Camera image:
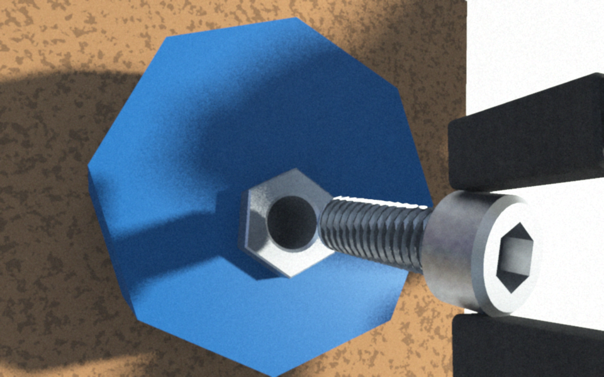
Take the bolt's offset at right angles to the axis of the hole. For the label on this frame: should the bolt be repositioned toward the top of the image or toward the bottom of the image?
Top

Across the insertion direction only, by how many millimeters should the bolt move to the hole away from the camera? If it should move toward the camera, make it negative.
-2.9 mm

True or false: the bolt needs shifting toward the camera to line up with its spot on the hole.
True

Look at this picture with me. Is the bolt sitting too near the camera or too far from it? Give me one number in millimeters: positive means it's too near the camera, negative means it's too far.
-2.9 mm

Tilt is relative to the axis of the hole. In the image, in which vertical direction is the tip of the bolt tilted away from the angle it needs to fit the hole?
Up

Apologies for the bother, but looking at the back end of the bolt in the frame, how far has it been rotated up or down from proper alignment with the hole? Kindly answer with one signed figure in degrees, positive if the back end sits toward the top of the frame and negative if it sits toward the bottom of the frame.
-10.5°

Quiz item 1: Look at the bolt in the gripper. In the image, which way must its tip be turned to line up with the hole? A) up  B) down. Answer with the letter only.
B

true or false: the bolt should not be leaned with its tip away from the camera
false

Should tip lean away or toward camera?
away
